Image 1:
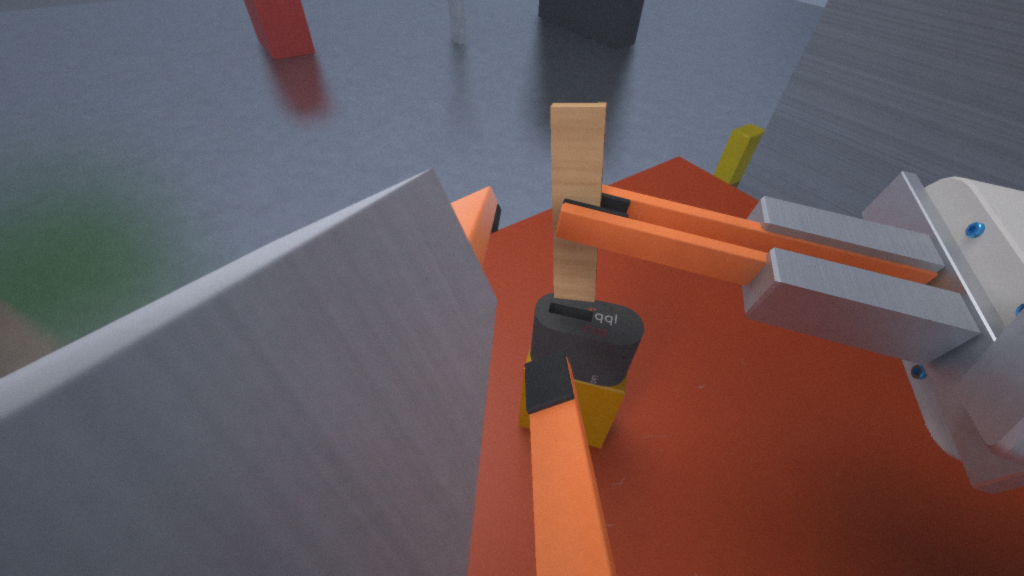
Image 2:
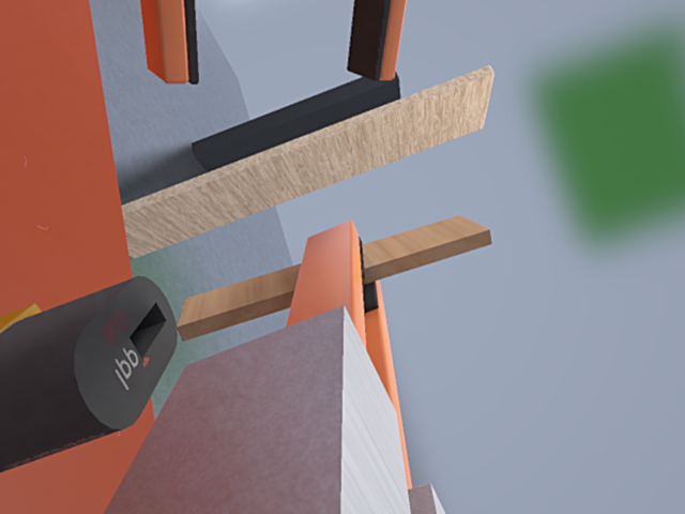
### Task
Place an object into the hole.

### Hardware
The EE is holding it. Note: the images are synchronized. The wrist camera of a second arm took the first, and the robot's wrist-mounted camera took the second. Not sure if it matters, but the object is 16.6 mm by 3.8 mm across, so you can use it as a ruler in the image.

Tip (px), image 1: (574, 297)
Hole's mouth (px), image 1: (570, 311)
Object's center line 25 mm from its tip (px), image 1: (575, 246)
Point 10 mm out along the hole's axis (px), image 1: (574, 296)
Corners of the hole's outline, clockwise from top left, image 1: (550, 302), (593, 311), (591, 321), (548, 312)
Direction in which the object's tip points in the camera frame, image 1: [0.08, 0.78, 0.62]
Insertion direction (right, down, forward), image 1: [-0.03, 0.69, 0.73]
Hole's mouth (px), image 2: (149, 328)
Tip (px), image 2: (183, 318)
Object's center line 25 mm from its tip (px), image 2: (284, 287)
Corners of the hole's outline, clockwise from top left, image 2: (156, 301), (166, 320), (142, 359), (129, 337)
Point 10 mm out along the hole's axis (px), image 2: (187, 314)
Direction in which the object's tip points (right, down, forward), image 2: [-0.95, 0.29, -0.11]
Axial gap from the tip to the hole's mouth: 8.8 mm
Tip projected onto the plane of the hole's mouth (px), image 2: (150, 331)
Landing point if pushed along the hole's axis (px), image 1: (571, 311)

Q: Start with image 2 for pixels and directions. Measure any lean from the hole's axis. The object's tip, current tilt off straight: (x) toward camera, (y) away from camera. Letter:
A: x

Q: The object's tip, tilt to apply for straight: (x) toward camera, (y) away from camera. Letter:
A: y

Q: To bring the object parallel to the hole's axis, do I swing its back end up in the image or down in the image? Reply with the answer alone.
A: Up

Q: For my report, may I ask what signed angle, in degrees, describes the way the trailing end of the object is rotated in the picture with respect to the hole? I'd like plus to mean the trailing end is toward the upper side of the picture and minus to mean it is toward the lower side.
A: -2.9°

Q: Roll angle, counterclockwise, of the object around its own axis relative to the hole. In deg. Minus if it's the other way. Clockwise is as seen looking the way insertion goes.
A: 0.7

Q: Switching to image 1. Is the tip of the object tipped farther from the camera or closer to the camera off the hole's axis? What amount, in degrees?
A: 6.2° closer

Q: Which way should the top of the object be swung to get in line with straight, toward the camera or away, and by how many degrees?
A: Toward the camera, 6.2°
